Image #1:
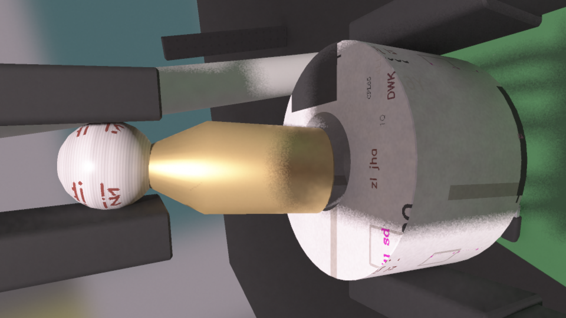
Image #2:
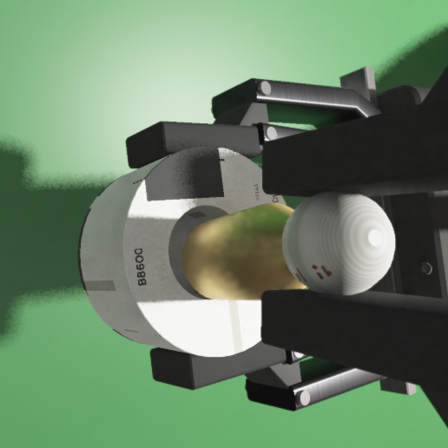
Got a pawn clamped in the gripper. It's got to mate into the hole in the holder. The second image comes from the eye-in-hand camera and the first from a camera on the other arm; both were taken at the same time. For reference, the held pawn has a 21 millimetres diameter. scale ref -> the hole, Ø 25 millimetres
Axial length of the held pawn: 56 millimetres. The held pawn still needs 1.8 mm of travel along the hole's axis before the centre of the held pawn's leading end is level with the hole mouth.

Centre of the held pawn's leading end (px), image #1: (317, 170)
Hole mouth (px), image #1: (321, 161)
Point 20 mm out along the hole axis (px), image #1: (246, 161)
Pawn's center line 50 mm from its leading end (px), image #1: (94, 164)
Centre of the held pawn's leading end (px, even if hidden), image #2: (218, 259)
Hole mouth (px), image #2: (209, 252)
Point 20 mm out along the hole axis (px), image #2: (258, 246)
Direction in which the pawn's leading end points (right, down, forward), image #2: [-0.33, 0.11, 0.94]
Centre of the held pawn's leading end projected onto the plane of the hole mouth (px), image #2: (214, 259)
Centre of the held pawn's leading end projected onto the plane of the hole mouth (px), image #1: (324, 170)

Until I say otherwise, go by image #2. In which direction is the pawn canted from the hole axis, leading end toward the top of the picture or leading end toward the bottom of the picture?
Down

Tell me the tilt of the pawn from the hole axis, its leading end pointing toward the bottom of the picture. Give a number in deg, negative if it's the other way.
1.6

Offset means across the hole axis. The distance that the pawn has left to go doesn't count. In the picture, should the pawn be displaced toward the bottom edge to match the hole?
No

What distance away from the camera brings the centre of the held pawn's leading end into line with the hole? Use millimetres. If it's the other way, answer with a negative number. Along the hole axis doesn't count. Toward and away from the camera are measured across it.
-1

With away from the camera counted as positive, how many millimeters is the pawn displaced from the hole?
1 mm

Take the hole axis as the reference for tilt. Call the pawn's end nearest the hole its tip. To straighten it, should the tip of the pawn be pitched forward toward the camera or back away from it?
The tip should be pitched forward toward the camera.

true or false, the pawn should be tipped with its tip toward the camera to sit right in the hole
true

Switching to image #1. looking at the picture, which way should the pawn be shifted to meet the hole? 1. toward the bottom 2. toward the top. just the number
2

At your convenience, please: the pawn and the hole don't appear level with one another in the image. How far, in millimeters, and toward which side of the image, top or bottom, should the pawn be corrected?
Toward the top, 2 mm
